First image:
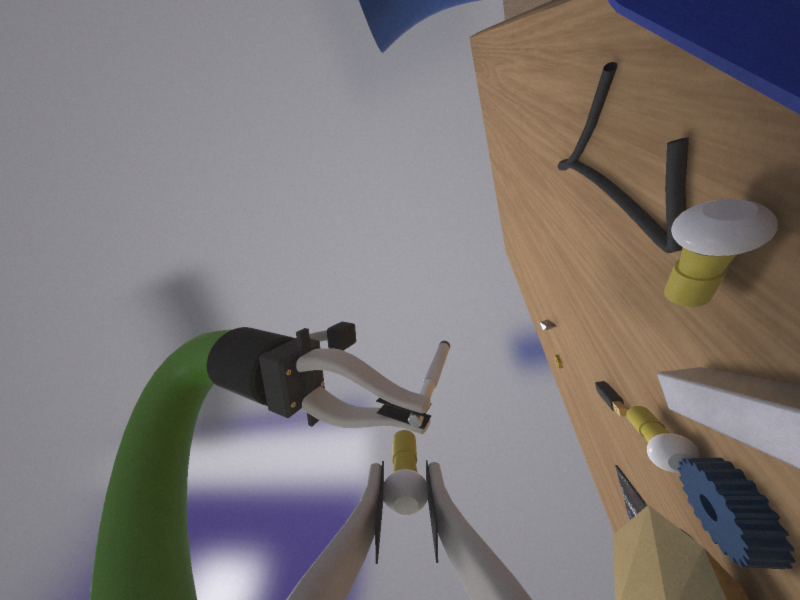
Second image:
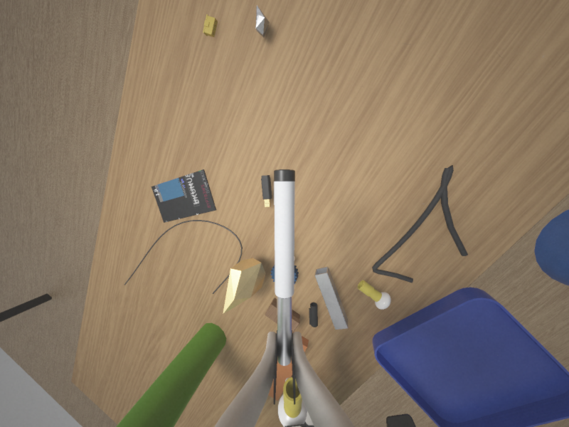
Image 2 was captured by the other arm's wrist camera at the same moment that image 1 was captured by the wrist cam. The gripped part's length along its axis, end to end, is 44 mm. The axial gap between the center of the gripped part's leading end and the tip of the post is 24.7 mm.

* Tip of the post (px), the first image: [414, 422]

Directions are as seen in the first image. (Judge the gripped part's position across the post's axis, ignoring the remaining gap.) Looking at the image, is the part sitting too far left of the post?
Yes

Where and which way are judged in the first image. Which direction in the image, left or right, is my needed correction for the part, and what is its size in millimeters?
Right, 2.3 mm

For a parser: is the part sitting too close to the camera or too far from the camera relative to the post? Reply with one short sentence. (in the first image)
It is too close to the camera.

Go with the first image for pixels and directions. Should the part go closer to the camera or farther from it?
Farther
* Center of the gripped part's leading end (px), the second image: [293, 388]
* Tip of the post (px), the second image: [284, 360]

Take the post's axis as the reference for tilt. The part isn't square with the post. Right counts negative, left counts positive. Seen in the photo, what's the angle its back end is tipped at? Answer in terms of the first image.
-17°
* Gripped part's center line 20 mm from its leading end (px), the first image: [404, 465]
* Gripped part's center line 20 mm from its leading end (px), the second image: [292, 400]
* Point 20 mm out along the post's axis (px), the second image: [284, 383]
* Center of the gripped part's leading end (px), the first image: [404, 439]
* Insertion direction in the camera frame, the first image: [0.32, -0.26, 0.91]
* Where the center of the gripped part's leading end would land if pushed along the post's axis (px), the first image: [414, 414]
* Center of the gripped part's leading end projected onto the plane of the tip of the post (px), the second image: [293, 360]
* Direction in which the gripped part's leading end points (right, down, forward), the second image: [-0.01, -0.89, -0.45]

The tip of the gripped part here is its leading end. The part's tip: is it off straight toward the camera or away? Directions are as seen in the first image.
Away, by 6°.

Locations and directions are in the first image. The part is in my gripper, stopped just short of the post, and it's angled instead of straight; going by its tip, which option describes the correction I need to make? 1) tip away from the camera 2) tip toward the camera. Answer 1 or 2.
2
